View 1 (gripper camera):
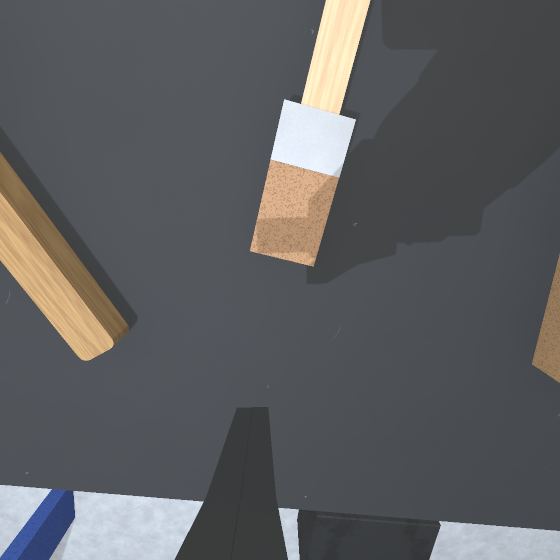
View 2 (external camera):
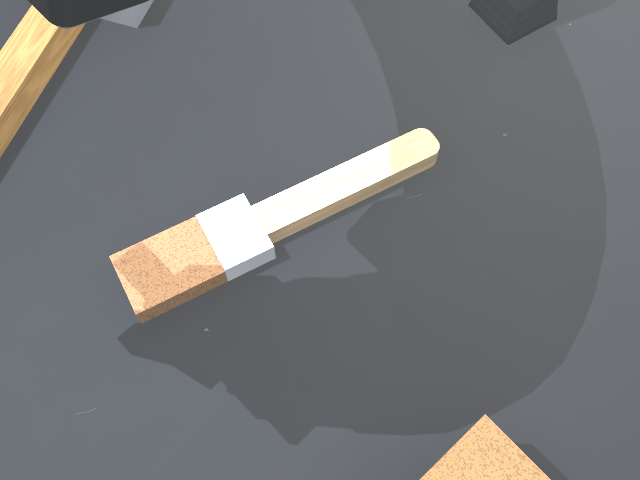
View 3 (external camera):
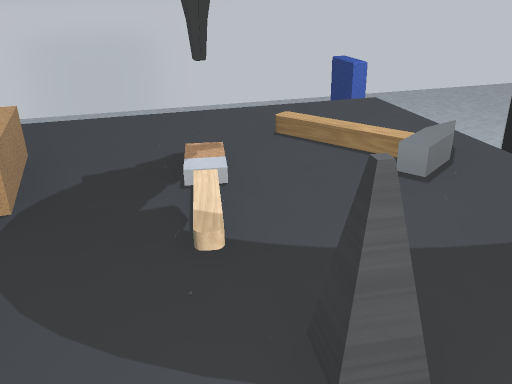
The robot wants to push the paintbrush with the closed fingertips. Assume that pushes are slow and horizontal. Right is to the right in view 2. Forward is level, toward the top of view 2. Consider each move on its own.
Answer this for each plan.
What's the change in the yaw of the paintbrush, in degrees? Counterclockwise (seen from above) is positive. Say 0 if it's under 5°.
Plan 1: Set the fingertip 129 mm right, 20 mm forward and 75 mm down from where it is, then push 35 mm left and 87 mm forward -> 36
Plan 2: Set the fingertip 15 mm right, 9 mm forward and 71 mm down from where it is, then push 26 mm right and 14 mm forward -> 0
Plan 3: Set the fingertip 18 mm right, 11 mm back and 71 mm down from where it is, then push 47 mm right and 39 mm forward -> 0
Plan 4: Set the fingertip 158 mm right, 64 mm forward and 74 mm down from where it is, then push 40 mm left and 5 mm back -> 9
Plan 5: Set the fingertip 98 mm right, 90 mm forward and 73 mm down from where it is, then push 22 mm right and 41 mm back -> -20
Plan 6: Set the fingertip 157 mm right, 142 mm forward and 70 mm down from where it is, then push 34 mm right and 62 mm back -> -17
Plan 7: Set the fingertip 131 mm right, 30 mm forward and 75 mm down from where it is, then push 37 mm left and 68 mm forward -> 36
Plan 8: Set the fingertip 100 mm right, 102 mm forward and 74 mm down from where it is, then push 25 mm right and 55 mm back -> -24
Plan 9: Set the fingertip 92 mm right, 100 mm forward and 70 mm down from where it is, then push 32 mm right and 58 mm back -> -26
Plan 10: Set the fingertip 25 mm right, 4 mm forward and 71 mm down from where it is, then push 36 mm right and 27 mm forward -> 0
